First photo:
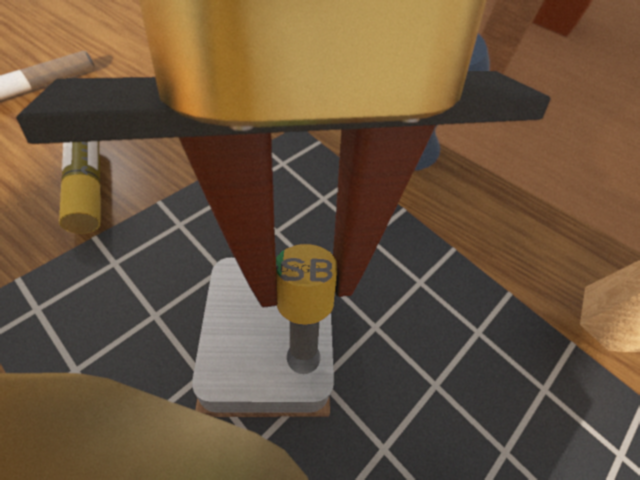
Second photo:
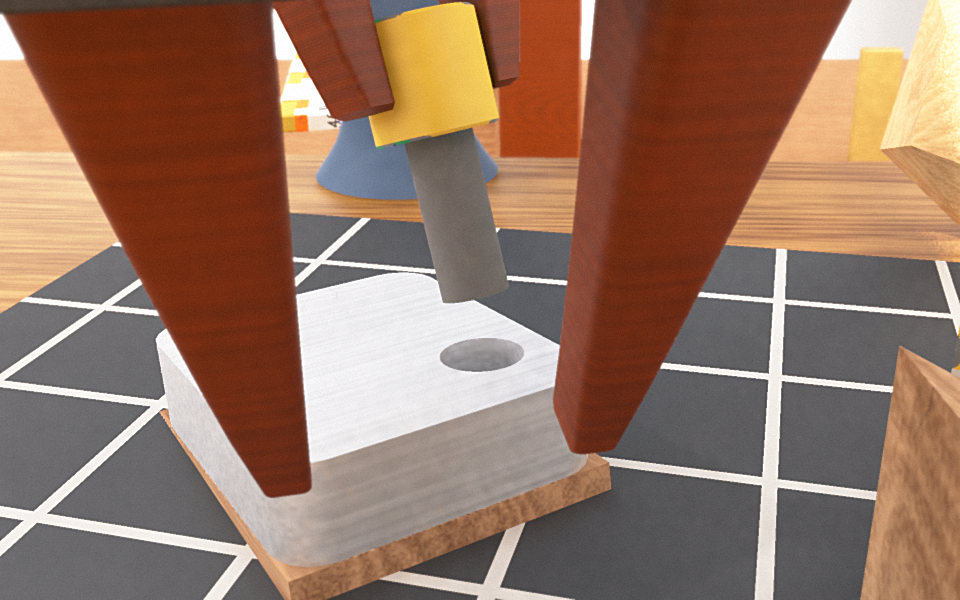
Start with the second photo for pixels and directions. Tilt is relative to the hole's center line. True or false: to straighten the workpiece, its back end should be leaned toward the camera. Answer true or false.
true

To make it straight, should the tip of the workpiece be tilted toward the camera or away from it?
The tip should be tilted 11° away from the camera.

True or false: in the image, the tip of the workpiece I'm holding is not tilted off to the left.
True

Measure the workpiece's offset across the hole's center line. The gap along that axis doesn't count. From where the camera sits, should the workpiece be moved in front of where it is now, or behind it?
behind

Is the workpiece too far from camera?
No
